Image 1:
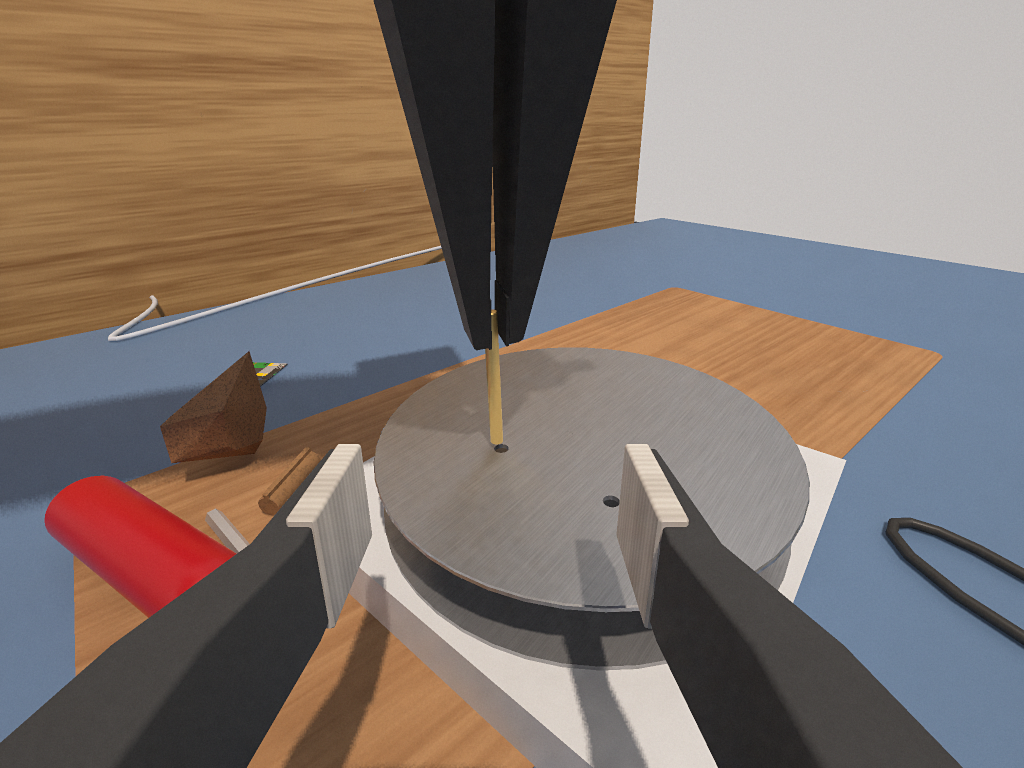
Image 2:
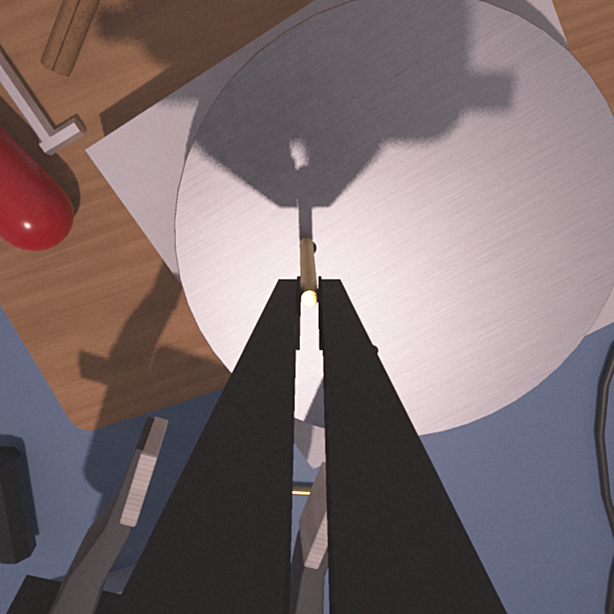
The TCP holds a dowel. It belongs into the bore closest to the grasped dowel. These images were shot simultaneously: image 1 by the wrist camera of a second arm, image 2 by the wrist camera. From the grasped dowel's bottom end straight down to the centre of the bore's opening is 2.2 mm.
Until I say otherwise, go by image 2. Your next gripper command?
Shift the dowel 0.8 mm right and 2.0 mm away from the camera. Then slide it straight in.
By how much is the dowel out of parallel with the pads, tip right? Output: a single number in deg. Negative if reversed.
-1
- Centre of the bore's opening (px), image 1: x=501, y=448
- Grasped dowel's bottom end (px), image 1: x=496, y=441
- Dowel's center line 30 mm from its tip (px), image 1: x=493, y=369
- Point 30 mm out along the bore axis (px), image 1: x=497, y=376
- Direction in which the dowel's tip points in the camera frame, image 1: [0.03, 0.88, 0.48]
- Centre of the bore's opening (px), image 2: x=309, y=248
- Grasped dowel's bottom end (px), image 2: x=306, y=244
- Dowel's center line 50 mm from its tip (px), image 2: x=309, y=297
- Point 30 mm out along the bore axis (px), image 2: x=311, y=276
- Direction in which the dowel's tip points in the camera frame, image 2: [-0.02, -0.38, 0.93]
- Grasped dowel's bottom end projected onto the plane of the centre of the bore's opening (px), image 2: x=306, y=242
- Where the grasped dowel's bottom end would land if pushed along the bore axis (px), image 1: x=497, y=446
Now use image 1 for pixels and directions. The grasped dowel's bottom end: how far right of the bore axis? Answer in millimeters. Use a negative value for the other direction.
-1.5
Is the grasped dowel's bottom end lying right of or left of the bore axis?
Left
